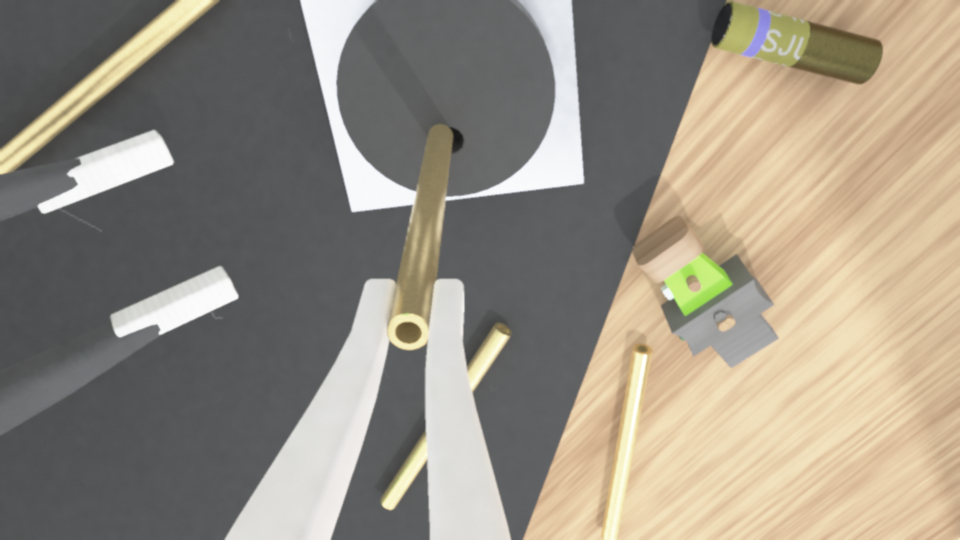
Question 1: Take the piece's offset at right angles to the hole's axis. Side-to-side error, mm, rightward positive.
-3.3 mm

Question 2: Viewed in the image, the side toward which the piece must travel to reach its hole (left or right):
Right

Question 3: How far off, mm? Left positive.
3.3 mm

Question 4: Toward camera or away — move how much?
1.3 mm away from the camera.

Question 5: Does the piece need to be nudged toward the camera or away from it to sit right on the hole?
Away from it

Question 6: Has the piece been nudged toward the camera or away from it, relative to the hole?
Toward it
